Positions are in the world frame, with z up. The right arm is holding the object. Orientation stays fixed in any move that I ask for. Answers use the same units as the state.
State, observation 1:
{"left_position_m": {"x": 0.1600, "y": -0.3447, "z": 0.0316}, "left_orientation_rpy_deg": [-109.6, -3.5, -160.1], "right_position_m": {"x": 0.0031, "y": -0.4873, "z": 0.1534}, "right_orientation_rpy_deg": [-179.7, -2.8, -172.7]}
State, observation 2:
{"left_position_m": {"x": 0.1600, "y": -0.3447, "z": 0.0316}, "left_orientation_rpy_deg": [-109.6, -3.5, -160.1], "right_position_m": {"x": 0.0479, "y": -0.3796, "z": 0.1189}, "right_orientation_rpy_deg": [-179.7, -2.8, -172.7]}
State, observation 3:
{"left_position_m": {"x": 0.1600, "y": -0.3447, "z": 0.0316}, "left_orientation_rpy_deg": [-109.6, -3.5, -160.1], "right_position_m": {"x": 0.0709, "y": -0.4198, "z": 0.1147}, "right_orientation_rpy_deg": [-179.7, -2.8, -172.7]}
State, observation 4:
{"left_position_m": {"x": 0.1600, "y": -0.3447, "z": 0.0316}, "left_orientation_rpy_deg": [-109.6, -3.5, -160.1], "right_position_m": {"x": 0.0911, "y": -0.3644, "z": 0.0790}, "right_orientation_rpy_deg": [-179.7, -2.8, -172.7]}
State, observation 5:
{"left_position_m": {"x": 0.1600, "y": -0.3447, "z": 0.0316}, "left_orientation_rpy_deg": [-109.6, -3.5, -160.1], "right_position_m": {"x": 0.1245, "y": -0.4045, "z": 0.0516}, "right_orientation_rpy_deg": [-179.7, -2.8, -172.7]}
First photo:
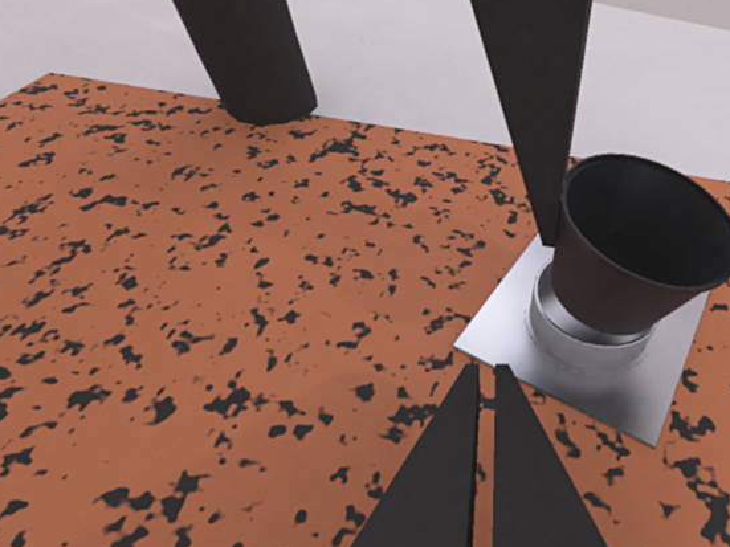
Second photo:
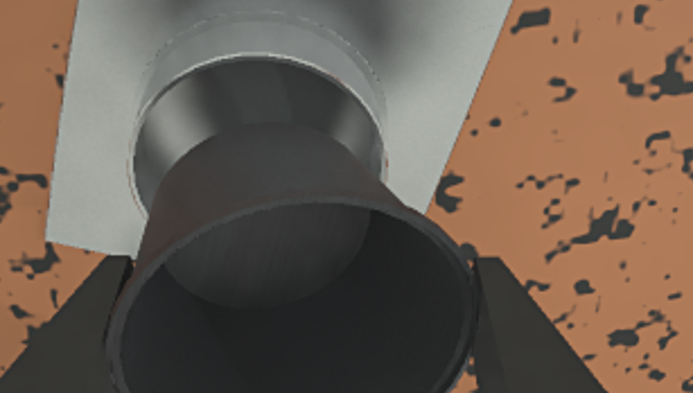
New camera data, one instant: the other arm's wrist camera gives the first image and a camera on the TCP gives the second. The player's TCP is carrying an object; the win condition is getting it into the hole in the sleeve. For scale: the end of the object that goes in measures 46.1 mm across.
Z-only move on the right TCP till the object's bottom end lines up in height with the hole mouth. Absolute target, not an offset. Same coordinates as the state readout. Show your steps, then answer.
Now at {"x": 0.1245, "y": -0.4045, "z": 0.0516}
Move by {"x": 0.0000, "y": 0.0000, "z": -0.0102}
x: 0.1245 + 0.0000 = 0.1245
y: -0.4045 + 0.0000 = -0.4045
z: 0.0516 - 0.0102 = 0.0414
Answer: {"x": 0.1245, "y": -0.4045, "z": 0.0414}

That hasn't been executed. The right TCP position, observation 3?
{"x": 0.0709, "y": -0.4198, "z": 0.1147}
